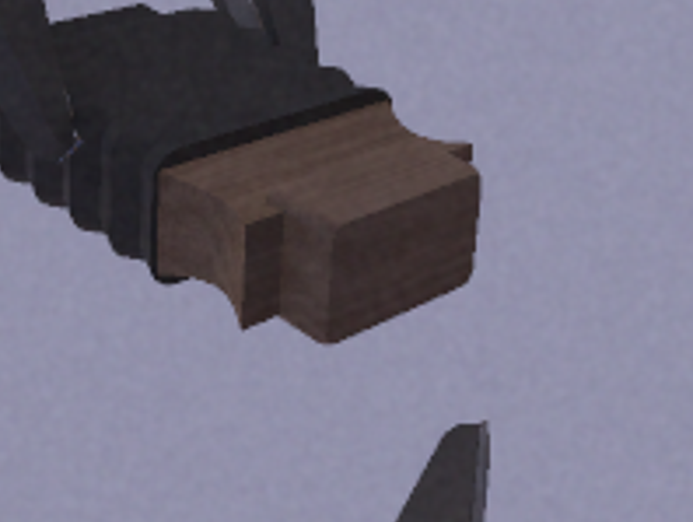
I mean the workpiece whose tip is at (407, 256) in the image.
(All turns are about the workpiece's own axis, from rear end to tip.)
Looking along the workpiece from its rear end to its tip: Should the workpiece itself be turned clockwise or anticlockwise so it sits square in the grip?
Anticlockwise
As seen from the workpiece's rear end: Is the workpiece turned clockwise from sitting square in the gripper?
Yes
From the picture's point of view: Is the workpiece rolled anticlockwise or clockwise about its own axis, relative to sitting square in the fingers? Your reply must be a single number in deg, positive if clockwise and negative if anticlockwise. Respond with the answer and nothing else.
-18
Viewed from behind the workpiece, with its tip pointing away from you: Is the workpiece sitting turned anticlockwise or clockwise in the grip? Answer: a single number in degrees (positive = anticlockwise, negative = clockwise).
-18
